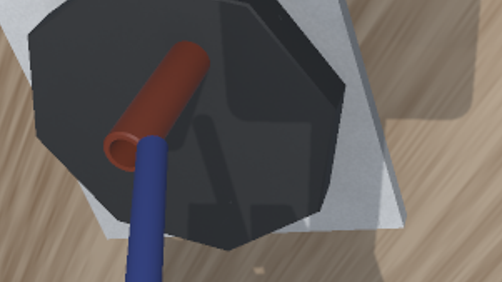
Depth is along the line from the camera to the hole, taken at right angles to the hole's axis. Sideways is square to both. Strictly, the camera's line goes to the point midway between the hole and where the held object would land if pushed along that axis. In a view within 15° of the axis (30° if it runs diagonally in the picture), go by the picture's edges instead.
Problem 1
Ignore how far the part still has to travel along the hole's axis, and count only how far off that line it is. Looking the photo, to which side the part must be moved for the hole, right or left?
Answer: Left
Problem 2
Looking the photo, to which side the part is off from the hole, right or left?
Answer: Right
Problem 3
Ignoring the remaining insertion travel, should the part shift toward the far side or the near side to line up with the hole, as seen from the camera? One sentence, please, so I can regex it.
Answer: It should shift toward the far side.
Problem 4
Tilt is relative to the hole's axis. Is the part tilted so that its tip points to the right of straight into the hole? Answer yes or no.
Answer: no
